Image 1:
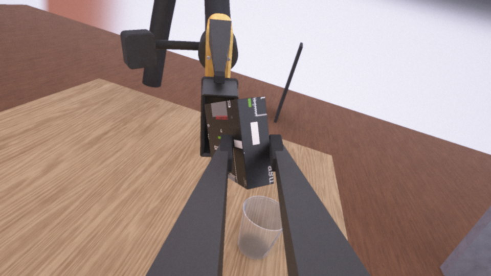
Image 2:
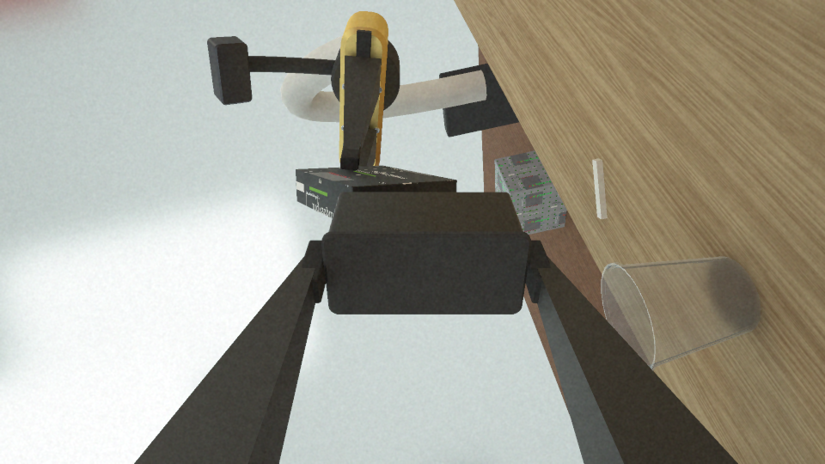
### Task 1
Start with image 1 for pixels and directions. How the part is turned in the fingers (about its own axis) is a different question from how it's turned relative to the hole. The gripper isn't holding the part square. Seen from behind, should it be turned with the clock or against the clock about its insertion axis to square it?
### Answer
It should be turned with the clock.
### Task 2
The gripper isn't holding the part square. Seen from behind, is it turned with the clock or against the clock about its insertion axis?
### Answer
It's turned against the clock.
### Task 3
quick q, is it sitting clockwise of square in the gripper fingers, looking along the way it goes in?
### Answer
no
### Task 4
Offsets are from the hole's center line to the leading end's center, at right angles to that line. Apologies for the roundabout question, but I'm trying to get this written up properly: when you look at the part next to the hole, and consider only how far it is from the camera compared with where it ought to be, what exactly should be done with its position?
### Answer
Move it farther from the camera
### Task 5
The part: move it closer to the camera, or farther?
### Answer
Farther
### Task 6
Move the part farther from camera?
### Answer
Yes
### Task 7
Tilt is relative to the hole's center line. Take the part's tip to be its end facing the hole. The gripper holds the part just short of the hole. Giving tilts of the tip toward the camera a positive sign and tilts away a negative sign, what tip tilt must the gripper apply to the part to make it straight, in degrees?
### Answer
+31°
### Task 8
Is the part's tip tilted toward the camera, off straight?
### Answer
No.
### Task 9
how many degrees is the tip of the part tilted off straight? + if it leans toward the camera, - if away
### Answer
-31°
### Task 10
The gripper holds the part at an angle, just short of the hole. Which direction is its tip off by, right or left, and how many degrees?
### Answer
Left, 17 degrees
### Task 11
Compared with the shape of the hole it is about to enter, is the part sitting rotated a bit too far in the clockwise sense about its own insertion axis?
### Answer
No
